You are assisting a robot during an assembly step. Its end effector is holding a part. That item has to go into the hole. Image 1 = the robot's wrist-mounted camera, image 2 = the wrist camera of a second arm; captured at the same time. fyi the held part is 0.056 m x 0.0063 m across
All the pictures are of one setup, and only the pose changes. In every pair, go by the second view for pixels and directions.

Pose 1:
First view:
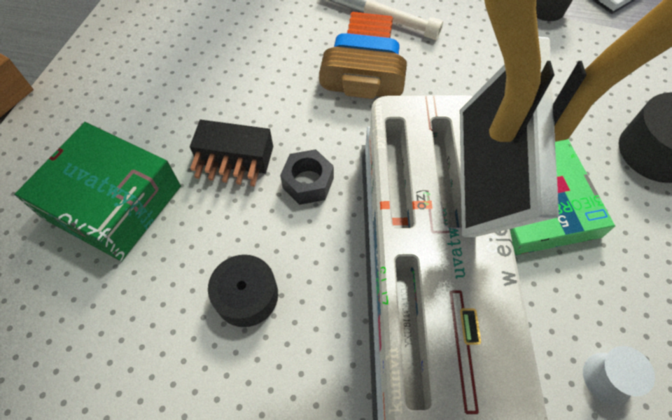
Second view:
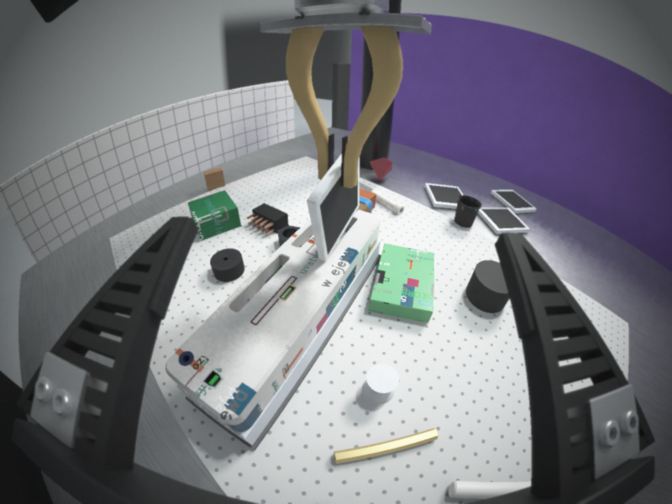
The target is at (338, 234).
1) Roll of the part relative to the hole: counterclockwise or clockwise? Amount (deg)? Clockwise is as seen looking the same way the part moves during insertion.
1° clockwise
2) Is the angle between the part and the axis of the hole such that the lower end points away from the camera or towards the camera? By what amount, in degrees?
20° away
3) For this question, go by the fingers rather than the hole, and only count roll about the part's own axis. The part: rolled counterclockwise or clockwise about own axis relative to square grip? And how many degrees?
1° clockwise
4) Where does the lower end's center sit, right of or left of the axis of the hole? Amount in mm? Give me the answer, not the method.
1.3 mm right
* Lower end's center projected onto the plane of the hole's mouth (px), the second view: (339, 241)

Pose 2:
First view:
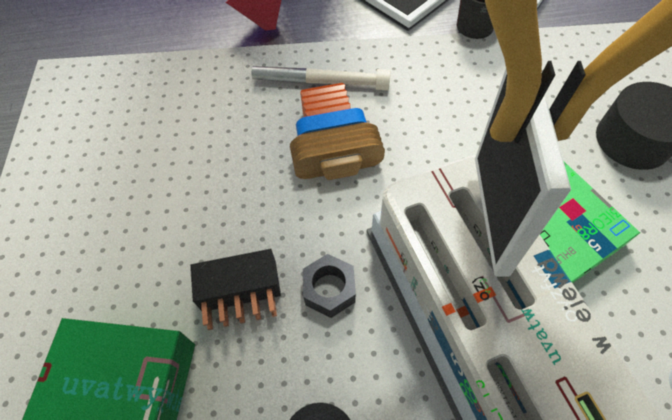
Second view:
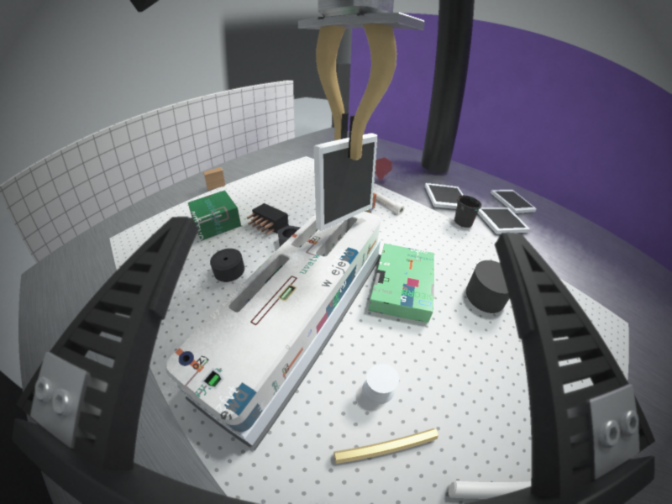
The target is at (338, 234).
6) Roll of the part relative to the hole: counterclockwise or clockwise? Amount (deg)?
22° clockwise
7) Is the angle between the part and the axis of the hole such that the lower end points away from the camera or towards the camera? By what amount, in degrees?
2° towards
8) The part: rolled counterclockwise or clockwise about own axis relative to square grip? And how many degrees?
0°
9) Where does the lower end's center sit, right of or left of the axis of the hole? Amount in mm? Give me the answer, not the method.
5.5 mm right
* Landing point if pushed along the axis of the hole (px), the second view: (345, 229)

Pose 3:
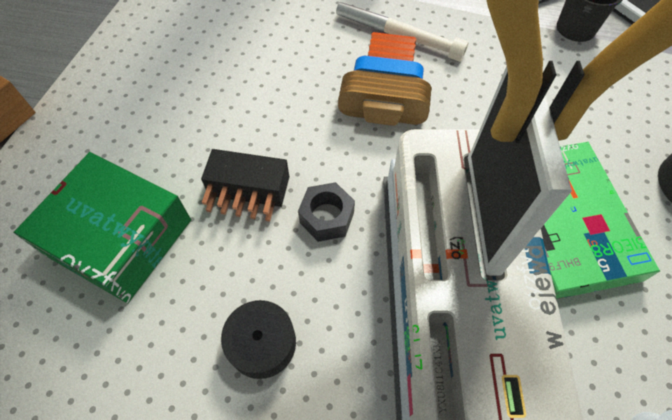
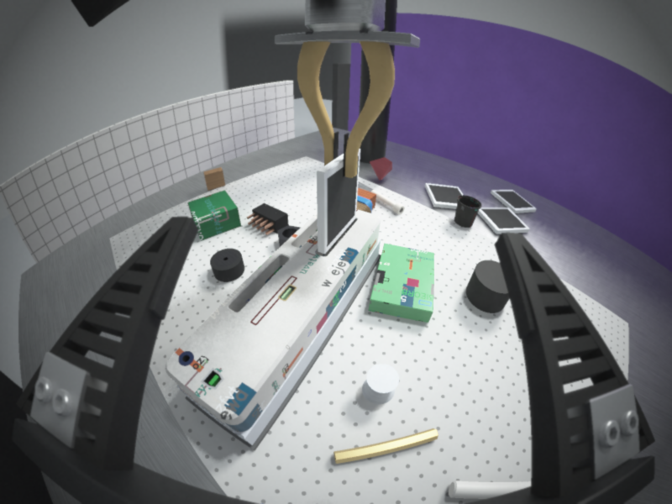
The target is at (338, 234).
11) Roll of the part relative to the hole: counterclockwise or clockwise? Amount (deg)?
0°
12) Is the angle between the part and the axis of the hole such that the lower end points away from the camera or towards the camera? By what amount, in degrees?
0°
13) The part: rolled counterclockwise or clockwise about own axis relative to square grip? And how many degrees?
0°
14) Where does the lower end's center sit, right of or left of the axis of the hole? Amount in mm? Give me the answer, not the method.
0.0 mm
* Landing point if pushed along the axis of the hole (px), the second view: (338, 234)

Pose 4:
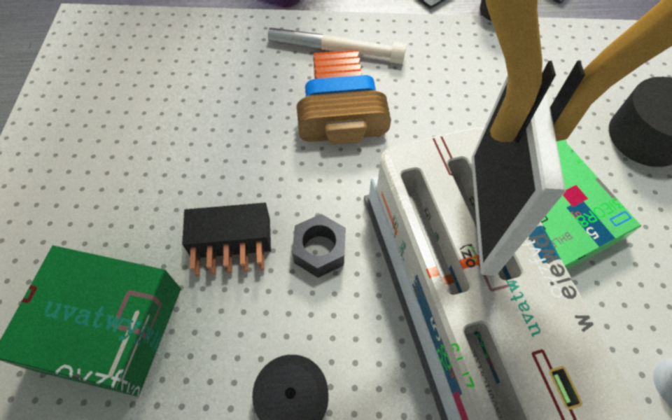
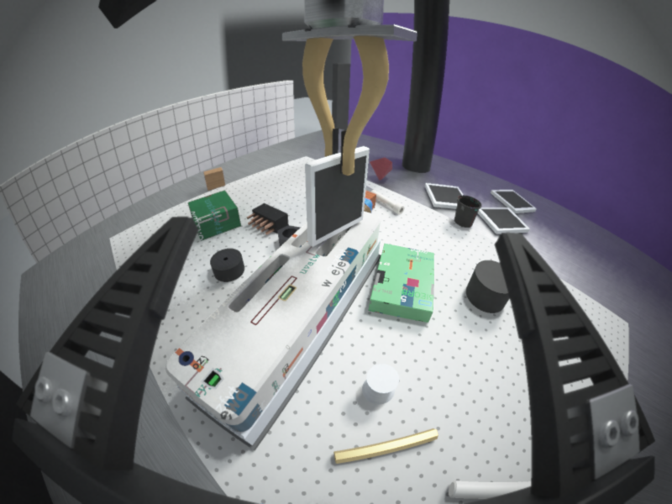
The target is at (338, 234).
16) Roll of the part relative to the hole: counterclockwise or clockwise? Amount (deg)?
19° clockwise
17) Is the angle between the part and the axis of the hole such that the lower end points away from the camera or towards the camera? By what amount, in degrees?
0°
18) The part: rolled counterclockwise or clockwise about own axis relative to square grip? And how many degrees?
4° clockwise
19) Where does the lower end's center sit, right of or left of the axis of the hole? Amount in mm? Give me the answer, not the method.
1.0 mm left
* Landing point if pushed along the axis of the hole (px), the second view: (336, 234)

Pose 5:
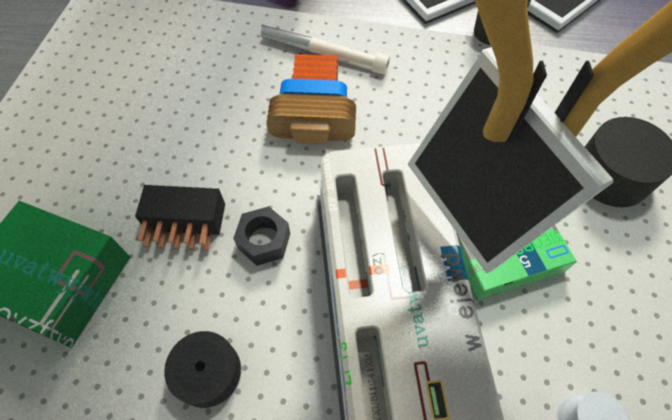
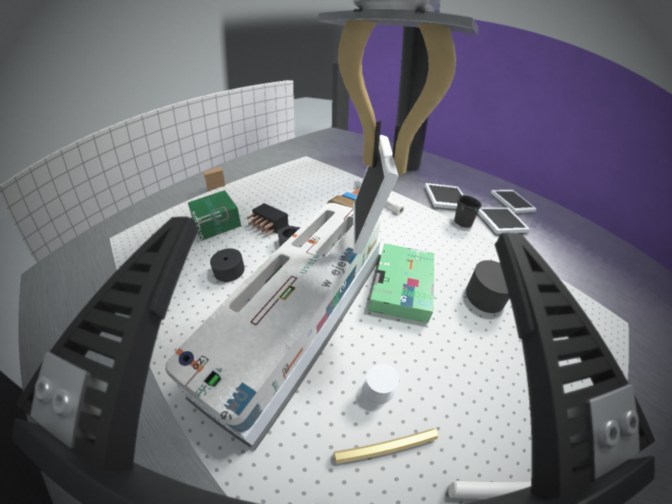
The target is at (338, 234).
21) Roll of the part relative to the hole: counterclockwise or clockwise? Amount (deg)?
25° counterclockwise
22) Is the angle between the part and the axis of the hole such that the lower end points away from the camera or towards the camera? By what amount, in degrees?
6° away
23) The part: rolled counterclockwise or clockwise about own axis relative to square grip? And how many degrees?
32° counterclockwise
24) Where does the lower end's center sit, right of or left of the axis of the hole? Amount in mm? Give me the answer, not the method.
14.2 mm right
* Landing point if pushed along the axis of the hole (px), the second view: (355, 242)
